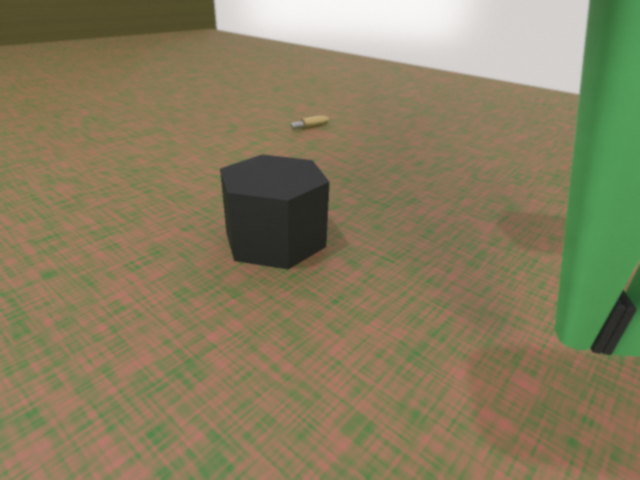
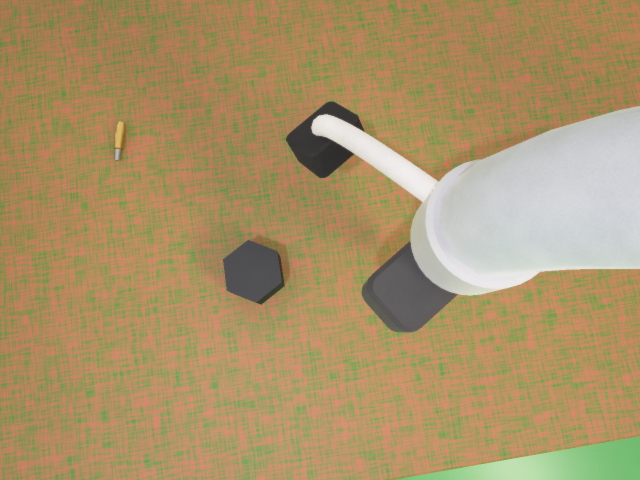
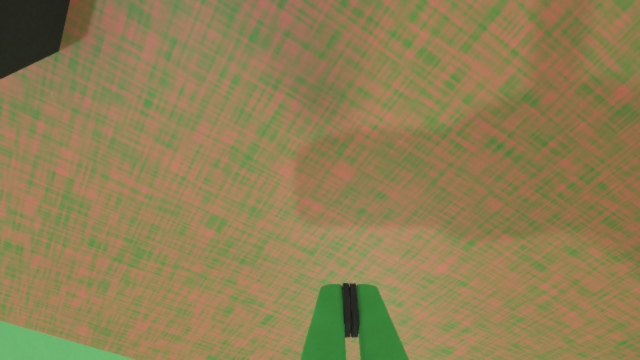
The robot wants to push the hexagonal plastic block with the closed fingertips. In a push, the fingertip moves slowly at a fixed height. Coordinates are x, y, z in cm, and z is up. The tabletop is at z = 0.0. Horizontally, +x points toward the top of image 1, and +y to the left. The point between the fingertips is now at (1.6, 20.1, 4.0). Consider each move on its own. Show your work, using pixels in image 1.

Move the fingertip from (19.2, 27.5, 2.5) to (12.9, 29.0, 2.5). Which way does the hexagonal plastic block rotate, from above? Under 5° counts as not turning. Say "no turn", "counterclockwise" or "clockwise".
Center of mass: (274, 208)
Path: (311, 145) to (277, 190)
The line of the push goes through the center of mass.
That leaves almost no lever to turn it.
Answer: no turn

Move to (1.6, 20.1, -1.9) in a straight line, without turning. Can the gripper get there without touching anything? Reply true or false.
Path of the gripper's tip: (595, 343) to (526, 474)
Height above the table: 4.0 cm to -1.9 cm
After 4.2 cm, a finger hits the table at (534, 429).
Answer: false

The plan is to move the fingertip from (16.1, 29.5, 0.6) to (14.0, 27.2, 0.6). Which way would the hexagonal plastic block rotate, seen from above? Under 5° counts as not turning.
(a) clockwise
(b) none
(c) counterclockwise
Center of mass: (274, 208)
Path: (274, 196) to (313, 214)
Looking along the push, its line passes 2.5 cm left of the center of mass.
Pushing on the left turns it clockwise.
Answer: a

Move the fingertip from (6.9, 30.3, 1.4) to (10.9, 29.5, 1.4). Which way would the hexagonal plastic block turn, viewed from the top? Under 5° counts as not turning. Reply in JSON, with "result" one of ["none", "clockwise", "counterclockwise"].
Center of mass: (274, 208)
Path: (231, 284) to (264, 230)
The line of the push goes through the center of mass.
That leaves almost no lever to turn it.
Answer: {"result": "none"}

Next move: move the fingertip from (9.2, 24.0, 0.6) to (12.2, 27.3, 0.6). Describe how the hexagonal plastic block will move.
Center of mass: (274, 208)
Path: (385, 270) to (310, 232)
Looking along the push, its line passes 1.1 cm right of the center of mass.
Pushing on the right turns it counterclockwise.
Answer: It slides, and turns counterclockwise by about 15° (seen from above).

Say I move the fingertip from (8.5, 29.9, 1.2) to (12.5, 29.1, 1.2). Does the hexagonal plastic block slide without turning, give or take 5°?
Center of mass: (274, 208)
Path: (247, 264) to (276, 217)
The line of the push goes through the center of mass.
That leaves almost no lever to turn it.
Answer: Yes.
